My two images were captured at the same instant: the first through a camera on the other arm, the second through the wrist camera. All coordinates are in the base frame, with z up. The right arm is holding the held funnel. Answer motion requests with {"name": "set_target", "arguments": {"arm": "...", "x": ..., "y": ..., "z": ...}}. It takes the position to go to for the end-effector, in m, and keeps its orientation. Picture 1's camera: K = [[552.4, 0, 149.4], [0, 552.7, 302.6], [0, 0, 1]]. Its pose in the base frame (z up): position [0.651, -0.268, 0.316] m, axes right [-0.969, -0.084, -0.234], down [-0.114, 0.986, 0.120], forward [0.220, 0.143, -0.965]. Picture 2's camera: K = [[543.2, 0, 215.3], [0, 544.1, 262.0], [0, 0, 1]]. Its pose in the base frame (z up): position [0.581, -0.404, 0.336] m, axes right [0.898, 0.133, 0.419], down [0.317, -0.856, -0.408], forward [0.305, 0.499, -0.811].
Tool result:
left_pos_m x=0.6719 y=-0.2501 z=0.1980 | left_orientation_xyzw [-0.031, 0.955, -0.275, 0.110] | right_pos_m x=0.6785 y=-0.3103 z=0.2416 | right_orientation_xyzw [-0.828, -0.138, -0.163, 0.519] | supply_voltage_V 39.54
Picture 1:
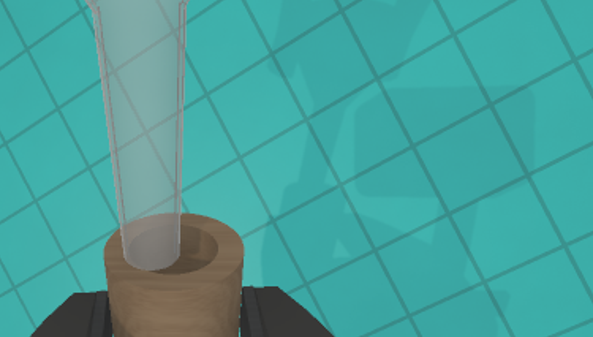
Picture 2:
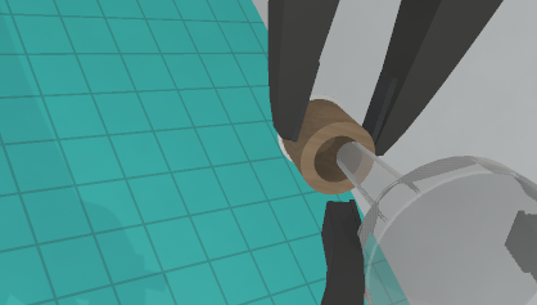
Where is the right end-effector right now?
x=0.6785 y=-0.3103 z=0.2416
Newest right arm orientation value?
[-0.828, -0.138, -0.163, 0.519]
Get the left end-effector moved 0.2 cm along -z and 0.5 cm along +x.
{"name": "set_target", "arguments": {"arm": "left", "x": 0.6769, "y": -0.2501, "z": 0.1960}}
